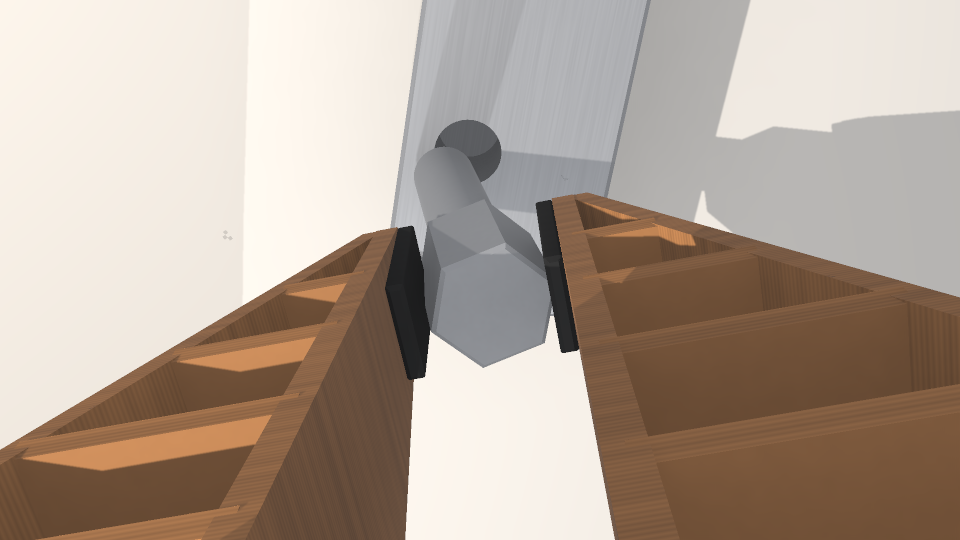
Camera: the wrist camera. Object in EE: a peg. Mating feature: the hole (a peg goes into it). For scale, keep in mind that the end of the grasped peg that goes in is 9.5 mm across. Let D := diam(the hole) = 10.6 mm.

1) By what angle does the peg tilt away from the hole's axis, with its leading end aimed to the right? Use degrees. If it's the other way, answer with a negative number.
-8
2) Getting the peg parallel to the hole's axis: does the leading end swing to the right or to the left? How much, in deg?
Right, 8°
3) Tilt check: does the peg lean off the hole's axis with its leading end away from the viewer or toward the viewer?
Away
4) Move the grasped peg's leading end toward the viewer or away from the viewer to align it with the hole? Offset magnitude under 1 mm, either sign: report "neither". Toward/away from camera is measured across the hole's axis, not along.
Toward
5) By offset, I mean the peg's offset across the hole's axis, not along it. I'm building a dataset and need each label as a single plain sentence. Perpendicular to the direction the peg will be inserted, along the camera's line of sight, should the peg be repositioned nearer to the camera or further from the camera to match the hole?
It should be repositioned nearer to the camera.
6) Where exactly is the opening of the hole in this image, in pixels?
(467, 152)
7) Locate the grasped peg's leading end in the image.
(443, 174)
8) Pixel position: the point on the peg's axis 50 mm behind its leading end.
(486, 287)
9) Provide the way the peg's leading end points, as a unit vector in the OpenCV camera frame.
[-0.13, -0.34, 0.93]
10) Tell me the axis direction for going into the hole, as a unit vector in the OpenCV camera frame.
[0.00, -0.38, 0.93]
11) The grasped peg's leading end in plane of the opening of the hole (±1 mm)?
Yes
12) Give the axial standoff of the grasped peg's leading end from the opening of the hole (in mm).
0.7 mm
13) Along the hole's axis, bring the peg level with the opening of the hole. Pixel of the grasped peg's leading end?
(443, 173)
